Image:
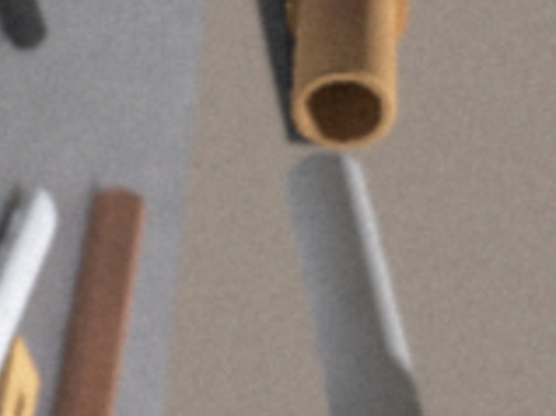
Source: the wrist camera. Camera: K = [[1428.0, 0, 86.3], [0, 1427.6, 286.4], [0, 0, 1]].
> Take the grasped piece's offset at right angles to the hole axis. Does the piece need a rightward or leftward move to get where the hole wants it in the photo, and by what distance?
Rightward, 2 mm
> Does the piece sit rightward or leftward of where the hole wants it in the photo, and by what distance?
Leftward, 2 mm
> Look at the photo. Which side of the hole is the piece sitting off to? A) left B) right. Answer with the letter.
A
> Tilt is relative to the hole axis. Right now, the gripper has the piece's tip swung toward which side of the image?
Left
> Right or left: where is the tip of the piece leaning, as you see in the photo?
left
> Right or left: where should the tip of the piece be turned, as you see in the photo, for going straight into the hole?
right
